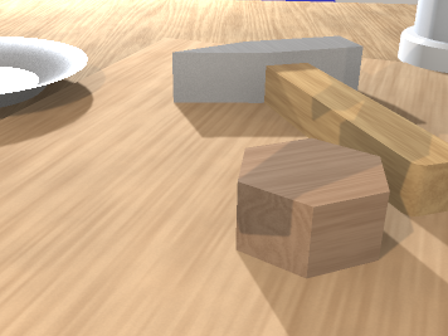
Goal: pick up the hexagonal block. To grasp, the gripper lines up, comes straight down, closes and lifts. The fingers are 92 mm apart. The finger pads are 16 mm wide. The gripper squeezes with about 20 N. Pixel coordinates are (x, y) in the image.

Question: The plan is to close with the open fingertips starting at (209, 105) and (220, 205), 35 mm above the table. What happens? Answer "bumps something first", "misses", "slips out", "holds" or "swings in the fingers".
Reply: misses
